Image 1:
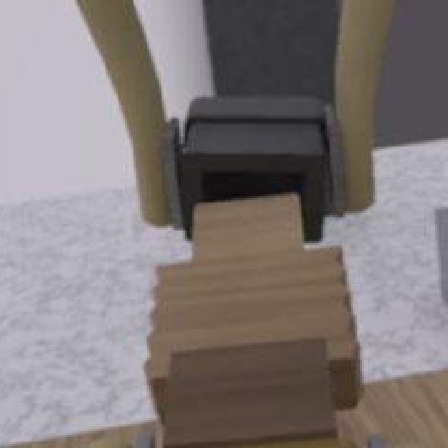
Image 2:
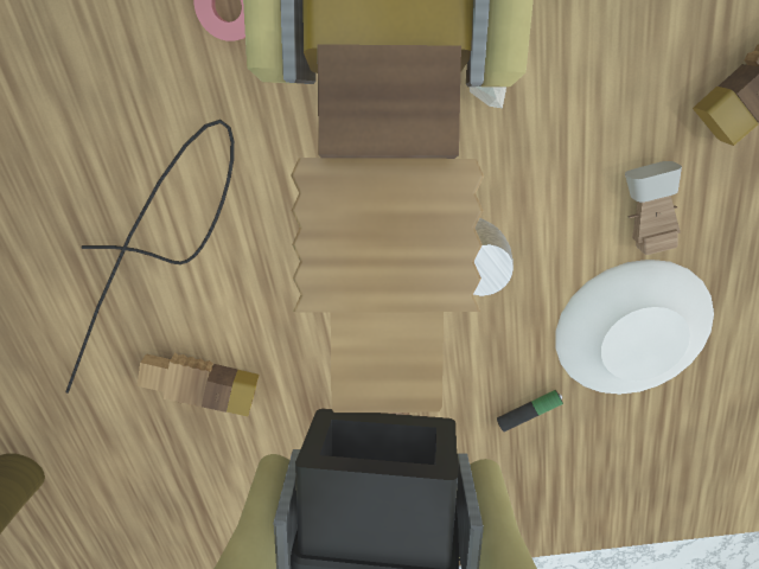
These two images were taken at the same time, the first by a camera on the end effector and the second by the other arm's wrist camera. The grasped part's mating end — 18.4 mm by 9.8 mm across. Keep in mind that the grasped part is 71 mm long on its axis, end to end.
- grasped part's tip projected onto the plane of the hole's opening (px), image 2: (384, 436)
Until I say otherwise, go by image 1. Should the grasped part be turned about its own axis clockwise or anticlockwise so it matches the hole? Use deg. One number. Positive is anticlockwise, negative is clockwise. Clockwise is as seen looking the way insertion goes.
-7.1
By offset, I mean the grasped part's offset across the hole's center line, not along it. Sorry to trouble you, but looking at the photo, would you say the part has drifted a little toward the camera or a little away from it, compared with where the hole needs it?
away
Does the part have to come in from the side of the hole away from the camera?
Yes
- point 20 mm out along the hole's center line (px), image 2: (383, 337)
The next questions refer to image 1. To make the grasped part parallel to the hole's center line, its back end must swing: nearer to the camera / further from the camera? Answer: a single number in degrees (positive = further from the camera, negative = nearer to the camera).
-11.1
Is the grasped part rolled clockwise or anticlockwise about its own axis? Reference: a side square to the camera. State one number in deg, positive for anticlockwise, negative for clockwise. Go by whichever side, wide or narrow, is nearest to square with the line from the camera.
5.4
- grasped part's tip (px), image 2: (385, 402)
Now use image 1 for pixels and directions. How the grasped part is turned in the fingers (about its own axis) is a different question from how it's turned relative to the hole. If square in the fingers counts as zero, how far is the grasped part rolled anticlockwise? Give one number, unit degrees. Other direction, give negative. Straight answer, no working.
6.9
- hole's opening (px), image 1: (253, 198)
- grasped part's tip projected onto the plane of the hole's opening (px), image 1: (250, 205)
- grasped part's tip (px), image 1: (249, 220)
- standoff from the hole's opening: 6.8 mm
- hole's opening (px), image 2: (380, 440)
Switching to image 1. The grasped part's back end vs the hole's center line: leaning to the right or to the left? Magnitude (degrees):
right, 2.5°
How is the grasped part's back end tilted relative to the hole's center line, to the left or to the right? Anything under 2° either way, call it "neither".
right
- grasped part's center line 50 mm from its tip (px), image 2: (387, 107)
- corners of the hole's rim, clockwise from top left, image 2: (331, 419), (436, 427), (435, 465), (319, 455)
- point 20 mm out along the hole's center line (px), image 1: (252, 245)
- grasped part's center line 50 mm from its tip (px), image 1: (256, 443)
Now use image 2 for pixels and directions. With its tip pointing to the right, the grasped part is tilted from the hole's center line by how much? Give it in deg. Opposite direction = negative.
1.2
